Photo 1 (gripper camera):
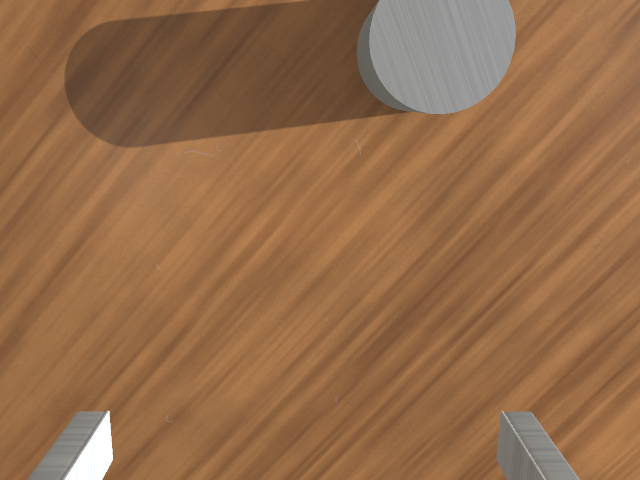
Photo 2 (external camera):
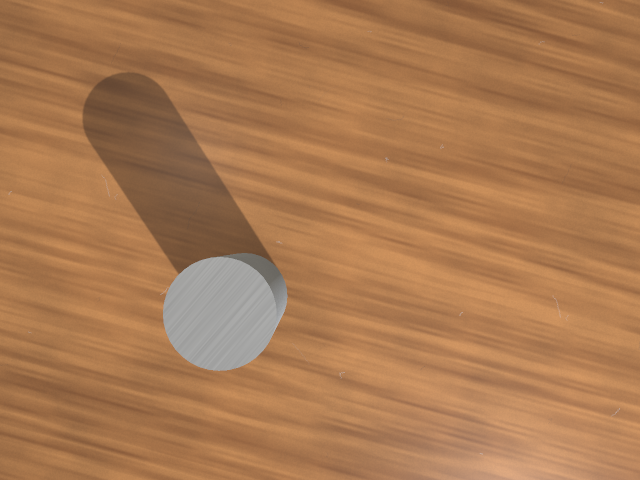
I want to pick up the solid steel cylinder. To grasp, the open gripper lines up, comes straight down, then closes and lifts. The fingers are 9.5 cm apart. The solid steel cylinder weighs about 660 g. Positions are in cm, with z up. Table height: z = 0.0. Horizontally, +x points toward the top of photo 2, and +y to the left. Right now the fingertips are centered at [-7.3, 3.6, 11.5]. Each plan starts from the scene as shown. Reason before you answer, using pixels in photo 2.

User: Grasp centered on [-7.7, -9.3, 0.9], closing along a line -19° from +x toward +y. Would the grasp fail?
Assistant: Open fingertips: [251, 404] and [311, 231]
Their height above the table: 0.9 cm
Way in: clear.
The fingers overlap it by 4.1 cm from their tips.
They meet a corner or a slope.
That's too steep for friction to hold.
Answer: Yes

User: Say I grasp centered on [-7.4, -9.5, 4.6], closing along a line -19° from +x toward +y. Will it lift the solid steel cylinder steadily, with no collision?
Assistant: Open fingertips: [240, 435] and [315, 221]
Their height above the table: 4.6 cm
Way in: clear.
The fingers overlap it by 0.4 cm from their tips.
They meet a corner or a slope.
That's too steep for friction to hold.
Answer: No.

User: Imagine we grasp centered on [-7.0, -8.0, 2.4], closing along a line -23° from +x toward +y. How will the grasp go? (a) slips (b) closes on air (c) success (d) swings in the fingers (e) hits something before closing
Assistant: Open fingertips: [214, 401] and [290, 218]
Their height above the table: 2.4 cm
Way in: clear.
The fingers overlap it by 2.6 cm from their tips.
Width at the pads: 4.5 cm
Once gripped, the pads press on it about 5° from head-on.
Weight: about 660 g
Center of mass: [233, 303], 0.9 cm horizontally from the middle of where it's gripped
The pads can hold that.
Answer: c

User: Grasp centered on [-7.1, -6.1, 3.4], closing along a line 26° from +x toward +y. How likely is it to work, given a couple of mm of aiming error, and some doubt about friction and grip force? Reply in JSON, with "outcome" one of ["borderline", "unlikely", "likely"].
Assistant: Open fingertips: [159, 222] and [251, 410]
Their height above the table: 3.4 cm
Way in: clear.
The fingers overlap it by 1.6 cm from their tips.
Width at the pads: 4.5 cm
Once gripped, the pads press on it about 15° from head-on.
Weight: about 660 g
Center of mass: [233, 303], 1.2 cm horizontally from the middle of where it's gripped
The pads can hold that.
Answer: {"outcome": "likely"}

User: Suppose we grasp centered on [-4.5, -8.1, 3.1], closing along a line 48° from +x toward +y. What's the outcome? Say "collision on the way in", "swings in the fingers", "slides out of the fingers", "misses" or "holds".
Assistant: Open fingertips: [172, 190] and [327, 327]
Their height above the table: 3.1 cm
Way in: clear.
The fingers overlap it by 1.9 cm from their tips.
They meet a corner or a slope.
That's too steep for friction to hold.
Answer: slides out of the fingers
